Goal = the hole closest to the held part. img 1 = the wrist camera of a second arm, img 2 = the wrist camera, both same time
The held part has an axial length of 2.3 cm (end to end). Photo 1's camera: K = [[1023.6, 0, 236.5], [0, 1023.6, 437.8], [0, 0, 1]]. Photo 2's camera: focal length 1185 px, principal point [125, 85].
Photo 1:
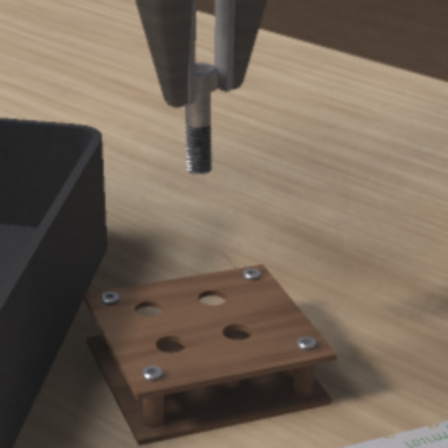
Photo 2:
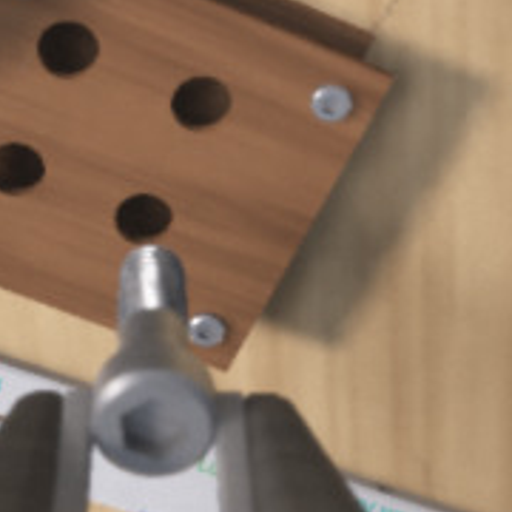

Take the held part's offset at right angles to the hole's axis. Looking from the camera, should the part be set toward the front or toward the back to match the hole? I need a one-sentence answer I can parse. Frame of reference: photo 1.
It should be set toward the back.

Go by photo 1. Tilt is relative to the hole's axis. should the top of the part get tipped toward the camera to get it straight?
yes

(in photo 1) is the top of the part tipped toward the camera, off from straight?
no

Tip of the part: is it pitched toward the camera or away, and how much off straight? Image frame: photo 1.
Toward, 3°

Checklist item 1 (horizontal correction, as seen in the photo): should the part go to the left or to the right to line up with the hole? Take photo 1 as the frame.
Right

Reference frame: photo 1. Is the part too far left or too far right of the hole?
left

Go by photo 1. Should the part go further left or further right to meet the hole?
right

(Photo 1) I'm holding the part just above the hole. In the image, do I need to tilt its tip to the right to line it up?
No

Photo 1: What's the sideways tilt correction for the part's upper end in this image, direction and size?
Right, 2°
